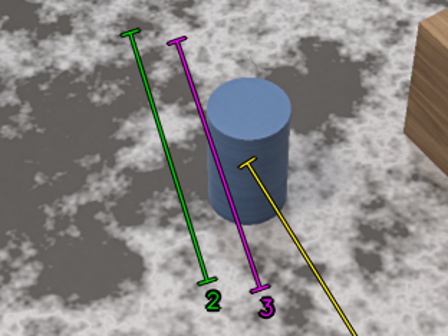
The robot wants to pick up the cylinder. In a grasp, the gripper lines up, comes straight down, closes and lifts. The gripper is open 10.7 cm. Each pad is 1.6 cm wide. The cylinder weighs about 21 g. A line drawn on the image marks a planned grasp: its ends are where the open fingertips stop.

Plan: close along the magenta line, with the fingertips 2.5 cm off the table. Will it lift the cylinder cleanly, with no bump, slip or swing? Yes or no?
Yes
